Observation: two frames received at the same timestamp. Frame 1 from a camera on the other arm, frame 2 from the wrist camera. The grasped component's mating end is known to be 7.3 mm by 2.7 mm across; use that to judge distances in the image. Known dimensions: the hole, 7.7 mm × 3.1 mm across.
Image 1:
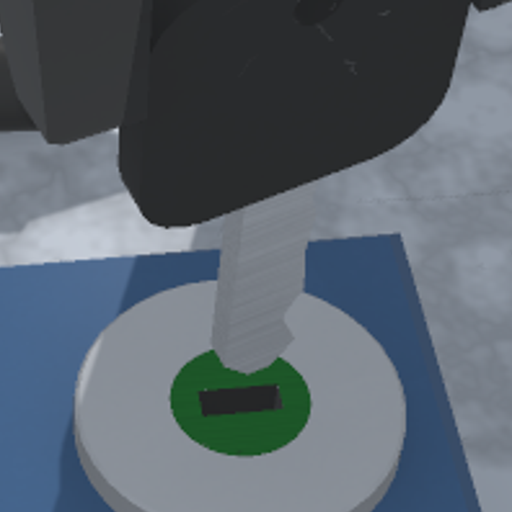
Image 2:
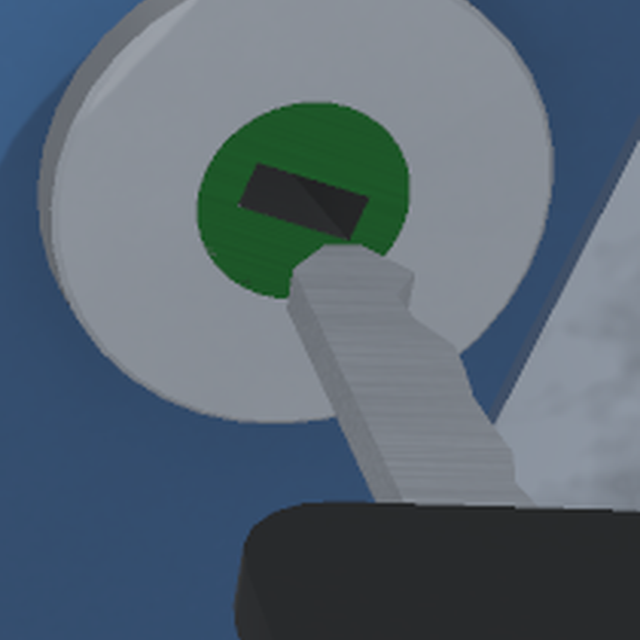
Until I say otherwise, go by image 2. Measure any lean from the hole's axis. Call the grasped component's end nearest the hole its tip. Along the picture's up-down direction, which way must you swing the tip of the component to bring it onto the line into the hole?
Downward
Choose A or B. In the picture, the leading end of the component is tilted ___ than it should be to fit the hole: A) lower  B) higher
B
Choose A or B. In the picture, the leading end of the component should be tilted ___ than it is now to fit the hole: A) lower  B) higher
A
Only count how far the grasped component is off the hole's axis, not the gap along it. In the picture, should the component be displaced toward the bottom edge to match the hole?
No
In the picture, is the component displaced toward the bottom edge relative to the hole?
Yes
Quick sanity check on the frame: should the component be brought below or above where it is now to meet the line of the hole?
Above
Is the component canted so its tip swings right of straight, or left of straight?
Right
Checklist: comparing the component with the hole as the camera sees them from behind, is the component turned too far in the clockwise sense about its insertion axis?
No
